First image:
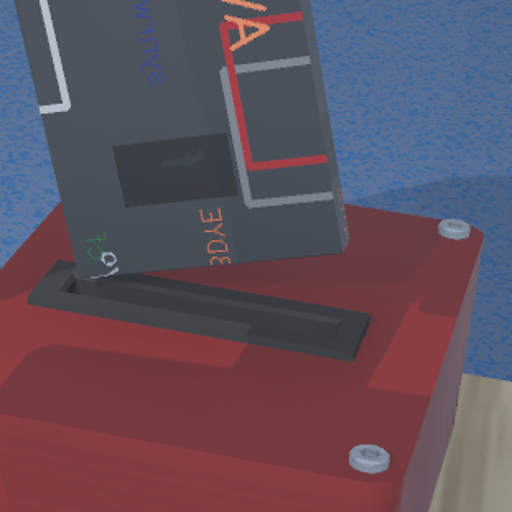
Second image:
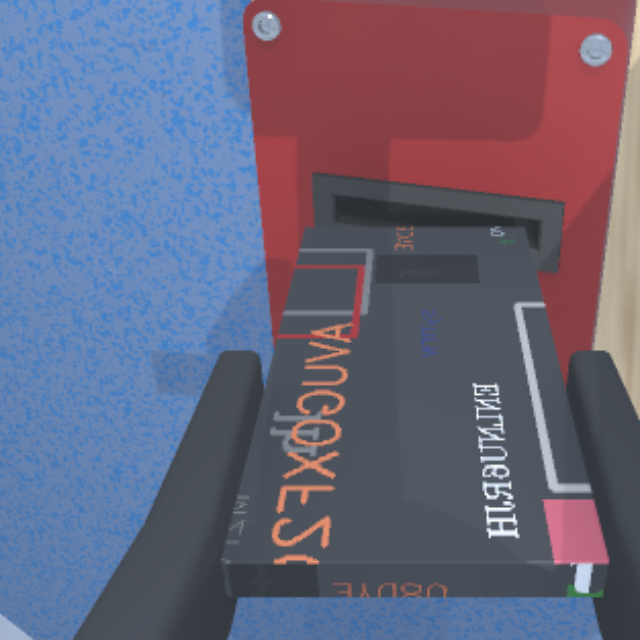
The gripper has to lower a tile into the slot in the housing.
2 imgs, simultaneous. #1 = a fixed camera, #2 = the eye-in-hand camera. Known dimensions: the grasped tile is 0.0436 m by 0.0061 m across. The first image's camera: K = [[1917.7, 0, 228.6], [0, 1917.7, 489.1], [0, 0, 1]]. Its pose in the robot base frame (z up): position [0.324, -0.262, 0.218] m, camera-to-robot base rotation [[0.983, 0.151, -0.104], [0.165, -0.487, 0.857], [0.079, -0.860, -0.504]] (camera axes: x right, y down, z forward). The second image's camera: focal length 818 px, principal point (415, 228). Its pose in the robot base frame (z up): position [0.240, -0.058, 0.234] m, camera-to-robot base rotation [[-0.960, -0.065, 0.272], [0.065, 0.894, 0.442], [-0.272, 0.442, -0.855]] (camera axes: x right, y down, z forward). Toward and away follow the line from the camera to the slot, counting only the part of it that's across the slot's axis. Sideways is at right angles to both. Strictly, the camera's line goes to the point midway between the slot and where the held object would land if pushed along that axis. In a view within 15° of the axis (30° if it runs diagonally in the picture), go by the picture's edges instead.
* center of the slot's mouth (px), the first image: (200, 305)
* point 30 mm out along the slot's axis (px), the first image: (214, 127)
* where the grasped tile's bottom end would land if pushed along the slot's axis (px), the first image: (209, 306)
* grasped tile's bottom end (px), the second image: (415, 240)
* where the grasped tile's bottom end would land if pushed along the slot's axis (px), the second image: (425, 222)
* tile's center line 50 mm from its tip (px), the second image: (415, 405)
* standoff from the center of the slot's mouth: 8.2 mm
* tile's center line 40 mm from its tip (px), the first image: (162, 10)
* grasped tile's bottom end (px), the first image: (212, 259)
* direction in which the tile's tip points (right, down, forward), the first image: [0.18, 0.88, 0.43]
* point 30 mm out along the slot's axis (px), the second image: (389, 297)
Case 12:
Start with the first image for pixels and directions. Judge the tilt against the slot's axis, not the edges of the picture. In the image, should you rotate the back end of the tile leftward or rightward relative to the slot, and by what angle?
Rightward, 15°
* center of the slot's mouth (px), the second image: (432, 223)
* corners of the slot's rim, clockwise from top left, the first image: (75, 274), (338, 320), (330, 336), (63, 289)
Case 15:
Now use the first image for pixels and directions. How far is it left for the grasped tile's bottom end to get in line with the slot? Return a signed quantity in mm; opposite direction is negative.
1.4
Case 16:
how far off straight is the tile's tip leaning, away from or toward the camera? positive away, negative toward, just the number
-4°
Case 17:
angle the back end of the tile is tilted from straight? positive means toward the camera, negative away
-4°
